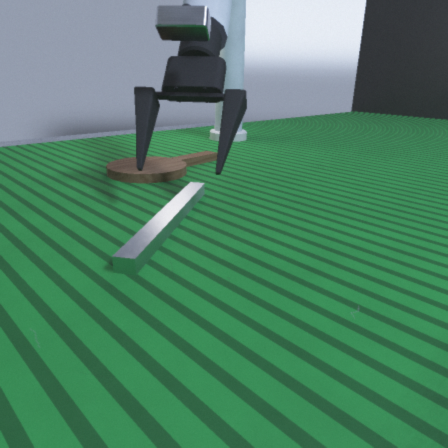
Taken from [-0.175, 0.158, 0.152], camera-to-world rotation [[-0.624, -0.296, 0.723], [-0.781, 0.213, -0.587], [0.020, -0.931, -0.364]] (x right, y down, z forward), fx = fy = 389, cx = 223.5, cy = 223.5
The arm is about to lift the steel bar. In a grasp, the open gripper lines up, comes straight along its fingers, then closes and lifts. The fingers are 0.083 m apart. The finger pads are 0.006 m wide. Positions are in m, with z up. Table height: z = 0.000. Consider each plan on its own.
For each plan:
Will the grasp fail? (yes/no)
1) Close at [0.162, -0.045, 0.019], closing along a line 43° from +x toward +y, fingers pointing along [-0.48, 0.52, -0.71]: yes
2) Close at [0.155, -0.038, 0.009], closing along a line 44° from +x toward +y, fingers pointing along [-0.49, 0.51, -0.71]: no
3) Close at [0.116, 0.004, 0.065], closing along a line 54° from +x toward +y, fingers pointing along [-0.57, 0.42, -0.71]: yes
